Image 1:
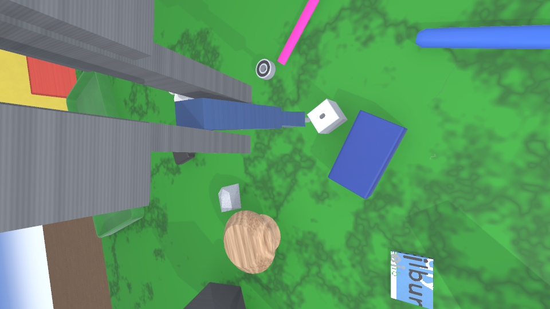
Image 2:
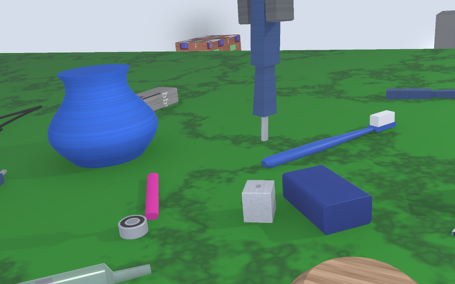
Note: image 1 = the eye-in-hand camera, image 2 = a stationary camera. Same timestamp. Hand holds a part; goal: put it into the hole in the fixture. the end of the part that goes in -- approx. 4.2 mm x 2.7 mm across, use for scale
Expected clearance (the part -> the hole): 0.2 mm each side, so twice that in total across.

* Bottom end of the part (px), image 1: (307, 120)
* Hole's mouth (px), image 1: (322, 116)
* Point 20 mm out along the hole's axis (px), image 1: (309, 113)
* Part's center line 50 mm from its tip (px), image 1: (258, 118)
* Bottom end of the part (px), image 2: (264, 140)
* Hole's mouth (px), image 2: (258, 186)
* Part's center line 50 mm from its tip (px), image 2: (265, 47)
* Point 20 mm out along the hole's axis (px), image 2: (256, 153)
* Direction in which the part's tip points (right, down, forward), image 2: [0.02, 0.94, 0.33]
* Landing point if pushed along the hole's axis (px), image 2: (267, 186)
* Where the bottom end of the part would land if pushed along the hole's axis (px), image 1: (325, 123)
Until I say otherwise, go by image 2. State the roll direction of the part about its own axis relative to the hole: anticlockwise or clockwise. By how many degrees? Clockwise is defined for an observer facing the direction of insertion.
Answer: Can't tell exactly from this view: probably between 46° clockwise and 8° clockwise. A closer look or another angle would help.
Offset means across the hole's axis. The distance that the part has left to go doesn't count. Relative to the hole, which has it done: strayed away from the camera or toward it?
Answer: toward
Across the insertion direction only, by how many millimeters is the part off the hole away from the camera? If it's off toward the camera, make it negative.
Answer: -1.7 mm
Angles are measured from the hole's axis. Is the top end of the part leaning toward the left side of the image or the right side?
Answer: Right side
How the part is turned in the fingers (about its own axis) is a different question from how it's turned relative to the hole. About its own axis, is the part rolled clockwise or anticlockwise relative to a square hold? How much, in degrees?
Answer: Unclear from this view: probably between 16° clockwise and 22° anticlockwise. A closer look or another angle would help.
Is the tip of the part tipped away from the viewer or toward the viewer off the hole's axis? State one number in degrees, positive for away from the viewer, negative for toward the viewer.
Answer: 1
